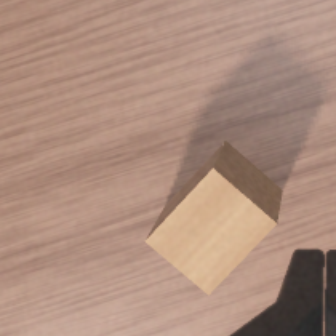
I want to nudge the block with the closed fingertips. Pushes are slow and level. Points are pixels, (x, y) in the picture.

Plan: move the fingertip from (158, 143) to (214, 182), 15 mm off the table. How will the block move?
It slides, and turns clockwise by about 30° (seen from above).
